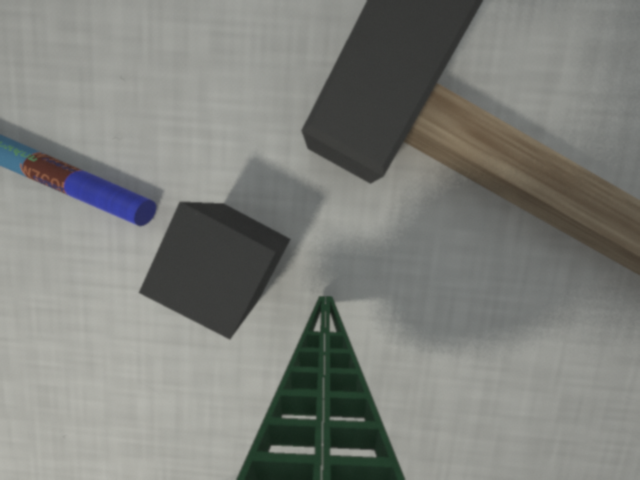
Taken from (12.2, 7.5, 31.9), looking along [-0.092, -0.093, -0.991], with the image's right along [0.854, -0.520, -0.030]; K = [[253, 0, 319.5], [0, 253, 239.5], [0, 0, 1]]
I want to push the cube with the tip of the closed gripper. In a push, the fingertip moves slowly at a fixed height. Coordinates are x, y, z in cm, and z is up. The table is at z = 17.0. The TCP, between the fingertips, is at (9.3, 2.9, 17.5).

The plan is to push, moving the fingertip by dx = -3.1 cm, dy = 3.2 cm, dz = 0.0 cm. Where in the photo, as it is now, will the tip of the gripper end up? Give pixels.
(252, 282)

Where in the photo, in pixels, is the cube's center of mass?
(226, 261)

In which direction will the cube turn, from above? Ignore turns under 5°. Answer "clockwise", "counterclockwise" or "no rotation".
clockwise

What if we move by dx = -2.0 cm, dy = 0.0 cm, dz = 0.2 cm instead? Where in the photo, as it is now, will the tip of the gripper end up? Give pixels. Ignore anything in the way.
(297, 319)

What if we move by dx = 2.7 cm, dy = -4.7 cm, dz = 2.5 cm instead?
(419, 371)
